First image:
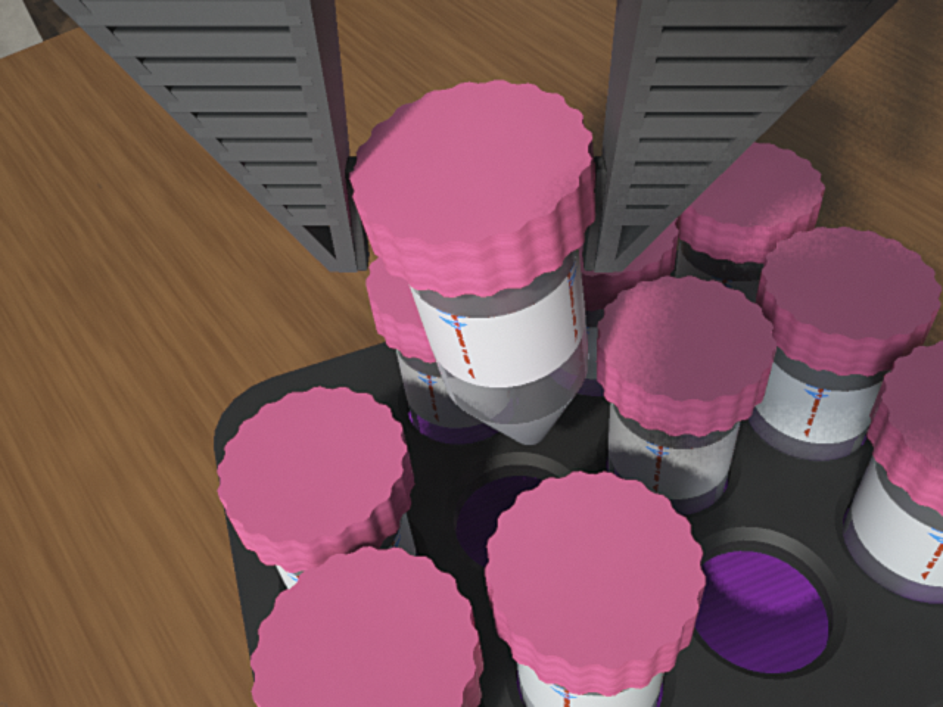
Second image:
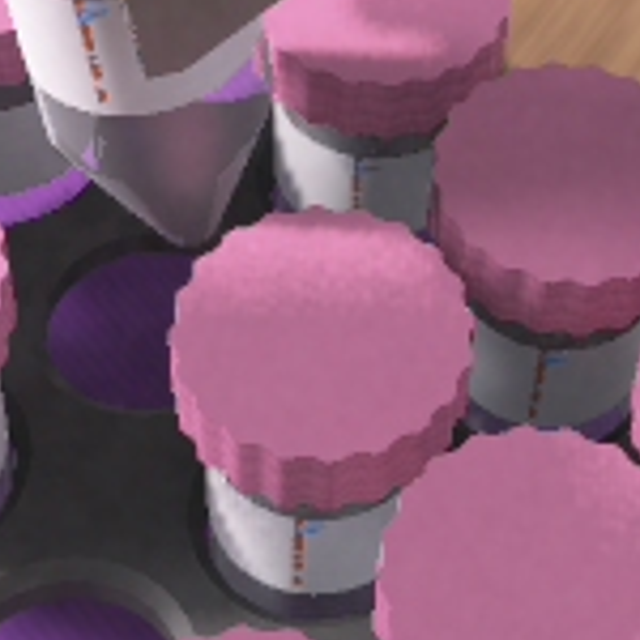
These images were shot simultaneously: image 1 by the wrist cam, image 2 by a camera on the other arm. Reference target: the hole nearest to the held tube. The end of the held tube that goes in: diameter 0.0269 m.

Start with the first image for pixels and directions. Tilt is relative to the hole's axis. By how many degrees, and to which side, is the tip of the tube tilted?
5° to the right
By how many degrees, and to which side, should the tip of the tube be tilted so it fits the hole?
5° to the left
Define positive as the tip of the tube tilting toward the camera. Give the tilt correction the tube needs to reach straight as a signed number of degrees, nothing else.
6
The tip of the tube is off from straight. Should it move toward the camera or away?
toward
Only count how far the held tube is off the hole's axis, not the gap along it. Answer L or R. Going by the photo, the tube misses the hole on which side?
R
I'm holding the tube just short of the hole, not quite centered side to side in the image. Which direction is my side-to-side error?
Rightward.
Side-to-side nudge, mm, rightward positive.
-4.0 mm
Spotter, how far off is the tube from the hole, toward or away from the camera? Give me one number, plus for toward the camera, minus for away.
-5.1 mm
